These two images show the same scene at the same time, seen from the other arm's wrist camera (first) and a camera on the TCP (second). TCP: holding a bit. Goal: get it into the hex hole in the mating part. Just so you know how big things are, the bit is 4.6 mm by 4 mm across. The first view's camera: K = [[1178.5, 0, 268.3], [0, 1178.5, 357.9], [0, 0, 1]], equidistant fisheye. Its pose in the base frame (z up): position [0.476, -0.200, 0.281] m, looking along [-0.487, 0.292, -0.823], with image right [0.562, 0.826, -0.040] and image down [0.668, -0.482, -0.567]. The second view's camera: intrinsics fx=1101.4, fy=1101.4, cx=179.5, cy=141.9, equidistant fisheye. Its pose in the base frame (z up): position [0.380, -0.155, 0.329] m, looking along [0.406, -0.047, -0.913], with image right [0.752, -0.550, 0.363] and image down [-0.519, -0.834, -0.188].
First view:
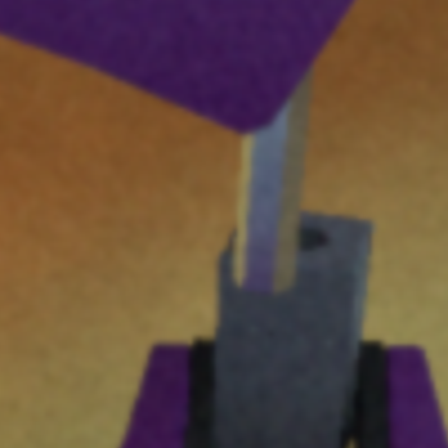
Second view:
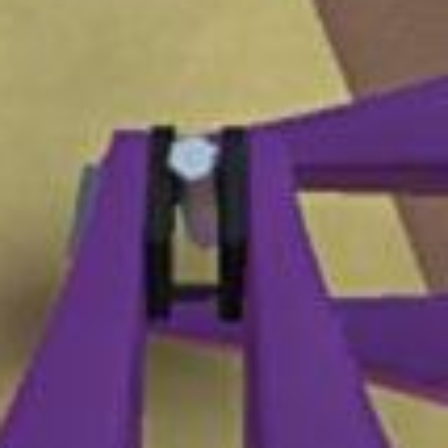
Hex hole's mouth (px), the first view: [299, 235]
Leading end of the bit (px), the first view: [263, 283]
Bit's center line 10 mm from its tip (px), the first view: [272, 161]
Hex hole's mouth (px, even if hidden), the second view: [117, 213]
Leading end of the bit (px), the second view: [206, 232]
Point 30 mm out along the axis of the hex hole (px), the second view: [90, 146]
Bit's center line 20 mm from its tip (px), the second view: [198, 190]
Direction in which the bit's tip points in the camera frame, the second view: [0.06, 0.29, 0.95]
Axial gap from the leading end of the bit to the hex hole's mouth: 1.0 mm
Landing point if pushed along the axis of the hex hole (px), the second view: [206, 234]
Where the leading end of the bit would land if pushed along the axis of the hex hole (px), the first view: [262, 295]
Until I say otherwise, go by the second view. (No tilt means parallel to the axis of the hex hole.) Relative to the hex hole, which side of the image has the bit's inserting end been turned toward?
Right
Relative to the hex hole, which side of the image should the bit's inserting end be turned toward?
Left
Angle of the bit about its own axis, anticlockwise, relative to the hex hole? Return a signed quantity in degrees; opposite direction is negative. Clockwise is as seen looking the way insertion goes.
-1
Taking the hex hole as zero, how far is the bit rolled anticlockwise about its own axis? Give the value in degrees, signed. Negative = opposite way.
-1
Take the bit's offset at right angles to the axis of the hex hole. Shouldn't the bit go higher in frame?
Yes
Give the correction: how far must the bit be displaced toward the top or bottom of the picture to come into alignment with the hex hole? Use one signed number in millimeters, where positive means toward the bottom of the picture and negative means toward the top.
-2.6 mm
